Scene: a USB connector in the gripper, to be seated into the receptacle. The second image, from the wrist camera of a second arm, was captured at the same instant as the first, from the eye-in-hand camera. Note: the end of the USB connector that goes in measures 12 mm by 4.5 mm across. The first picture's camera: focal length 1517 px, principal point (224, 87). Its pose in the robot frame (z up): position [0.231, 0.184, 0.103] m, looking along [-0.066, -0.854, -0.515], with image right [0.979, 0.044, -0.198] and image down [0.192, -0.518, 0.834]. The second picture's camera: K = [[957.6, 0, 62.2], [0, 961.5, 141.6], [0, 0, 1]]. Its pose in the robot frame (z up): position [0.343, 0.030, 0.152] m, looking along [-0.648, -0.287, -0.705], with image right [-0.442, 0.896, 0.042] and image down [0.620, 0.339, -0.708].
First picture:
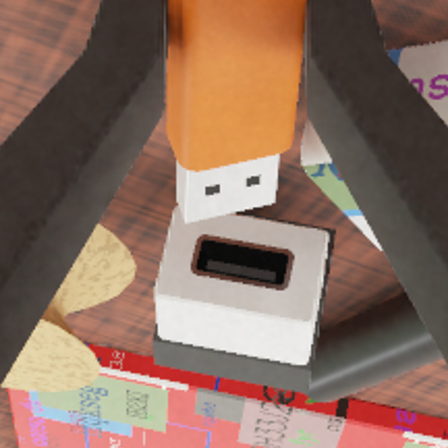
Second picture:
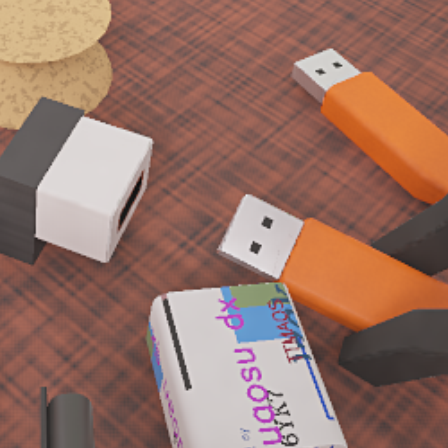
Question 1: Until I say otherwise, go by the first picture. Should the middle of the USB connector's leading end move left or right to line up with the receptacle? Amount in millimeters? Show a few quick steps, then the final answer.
Tip at (225, 200), receptacle at (242, 262)
Gap along the axis ≈ 19.4 mm
Pushed straight in, it lands at (225, 265)
Its miss has a component of 17.0 px left
Scale that way ≈ 7.25 px/mm
Offset = 17.0 / 7.25 = 2.3 mm
Final answer: Right, 2.3 mm
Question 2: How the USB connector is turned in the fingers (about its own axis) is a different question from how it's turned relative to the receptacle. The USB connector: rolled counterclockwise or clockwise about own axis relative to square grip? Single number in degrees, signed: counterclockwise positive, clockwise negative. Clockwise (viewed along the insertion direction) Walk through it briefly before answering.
Across its tip, its midline runs from (180, 211) to (270, 190)
Square in the fingers, that would run from (178, 199) to (272, 202)
So it's rolled about 19° counterclockwise
Final answer: 19
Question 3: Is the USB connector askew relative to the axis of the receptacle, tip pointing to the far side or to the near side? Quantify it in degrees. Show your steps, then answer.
If it were straight, the USB connector would be seen about 27° from end-on
It's seen about 39° from end-on
Its back end leans 39 - 27 = 12° to the far side, so its tip points to the near side
Final answer: Near side, 12 deg
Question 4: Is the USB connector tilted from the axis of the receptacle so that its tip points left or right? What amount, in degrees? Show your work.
Tip at (225, 200)
30 mm back along its center line: (235, 33)
If it were straight, that would be at (225, 75)
The difference has a component of 9.6 px right
At about 8.97 px/mm, that's 9.6 / 8.97 = 1.1 mm
Its back end leans asin(1.1 / 30) = 2° that way, so its tip points left
Final answer: Left, 2 deg
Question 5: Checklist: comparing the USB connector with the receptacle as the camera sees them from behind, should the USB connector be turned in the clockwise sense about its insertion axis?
Yes
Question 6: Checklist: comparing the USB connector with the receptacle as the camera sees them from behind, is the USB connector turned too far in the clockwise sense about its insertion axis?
No
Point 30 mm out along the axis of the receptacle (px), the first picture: (244, 156)
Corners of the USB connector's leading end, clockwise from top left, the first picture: (175, 197), (264, 177), (275, 203), (185, 224)
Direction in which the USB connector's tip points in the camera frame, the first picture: [-0.04, 0.68, 0.73]
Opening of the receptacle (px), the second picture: (130, 200)
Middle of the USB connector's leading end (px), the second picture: (231, 223)
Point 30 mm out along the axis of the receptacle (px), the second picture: (282, 254)
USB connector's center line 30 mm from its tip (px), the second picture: (378, 297)
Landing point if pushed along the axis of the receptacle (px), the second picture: (135, 189)
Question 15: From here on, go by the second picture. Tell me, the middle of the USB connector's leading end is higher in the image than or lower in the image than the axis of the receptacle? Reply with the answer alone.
Higher
